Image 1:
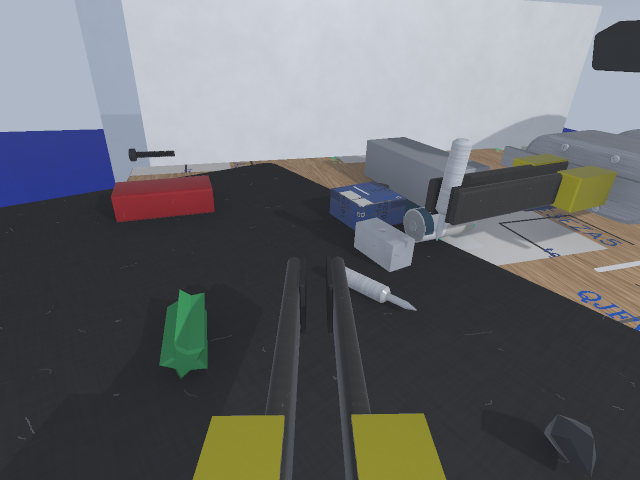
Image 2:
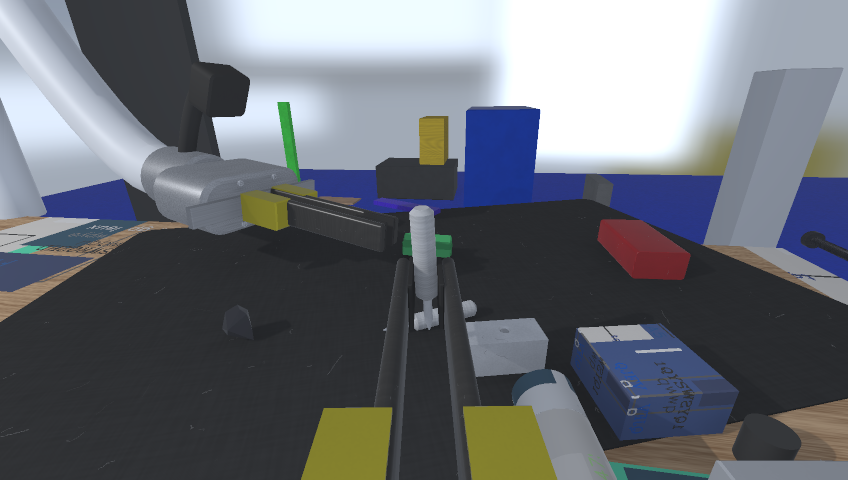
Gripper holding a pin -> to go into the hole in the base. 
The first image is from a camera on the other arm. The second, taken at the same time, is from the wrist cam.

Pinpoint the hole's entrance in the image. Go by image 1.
(382, 230)
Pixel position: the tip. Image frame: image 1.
(436, 240)
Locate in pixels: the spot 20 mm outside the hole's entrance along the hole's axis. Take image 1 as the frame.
(385, 203)
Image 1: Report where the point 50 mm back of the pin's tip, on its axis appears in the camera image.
(457, 161)
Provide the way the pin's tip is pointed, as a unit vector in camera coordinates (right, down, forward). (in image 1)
[-0.08, 0.87, 0.48]
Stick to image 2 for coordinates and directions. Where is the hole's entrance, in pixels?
(504, 329)
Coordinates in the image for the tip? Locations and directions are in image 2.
(429, 329)
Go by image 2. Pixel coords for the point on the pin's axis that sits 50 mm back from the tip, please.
(423, 234)
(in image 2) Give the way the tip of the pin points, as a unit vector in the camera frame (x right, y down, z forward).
[0.06, 0.92, 0.40]
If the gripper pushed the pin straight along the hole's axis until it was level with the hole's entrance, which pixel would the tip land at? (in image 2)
(429, 344)
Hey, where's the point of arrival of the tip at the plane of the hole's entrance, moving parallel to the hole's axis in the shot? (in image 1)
(434, 252)
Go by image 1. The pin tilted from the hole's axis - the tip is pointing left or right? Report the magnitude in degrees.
Left, 3 deg
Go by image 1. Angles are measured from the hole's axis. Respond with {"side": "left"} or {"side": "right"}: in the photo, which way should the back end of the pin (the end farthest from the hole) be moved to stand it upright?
{"side": "left"}
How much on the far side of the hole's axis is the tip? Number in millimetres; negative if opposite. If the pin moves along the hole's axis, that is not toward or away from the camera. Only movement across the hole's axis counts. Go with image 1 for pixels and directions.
-21.7
